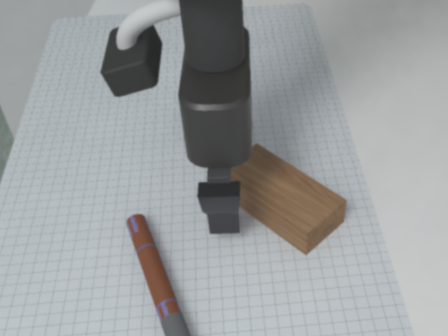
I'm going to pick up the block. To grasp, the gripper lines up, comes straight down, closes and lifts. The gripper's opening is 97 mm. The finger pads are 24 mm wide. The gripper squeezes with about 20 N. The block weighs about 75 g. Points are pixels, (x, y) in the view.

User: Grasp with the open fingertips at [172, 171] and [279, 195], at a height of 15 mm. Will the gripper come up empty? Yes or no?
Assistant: Yes
